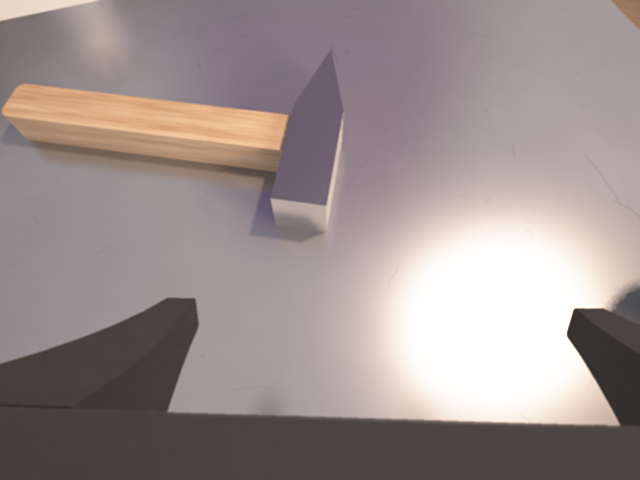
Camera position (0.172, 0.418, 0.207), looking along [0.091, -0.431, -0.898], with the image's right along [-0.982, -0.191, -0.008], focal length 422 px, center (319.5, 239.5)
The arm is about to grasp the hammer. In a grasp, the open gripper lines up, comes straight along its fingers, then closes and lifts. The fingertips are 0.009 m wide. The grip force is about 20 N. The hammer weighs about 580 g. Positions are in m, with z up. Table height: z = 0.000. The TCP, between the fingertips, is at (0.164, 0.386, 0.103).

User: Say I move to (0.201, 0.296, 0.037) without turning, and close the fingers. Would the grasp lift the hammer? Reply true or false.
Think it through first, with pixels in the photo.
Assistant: Open fingertips: (218, 162) and (407, 165)
Their height above the table: 0.037 m
Way in: clear.
Between the pads: nothing. They close 0.007 m to the side of it.
Answer: false
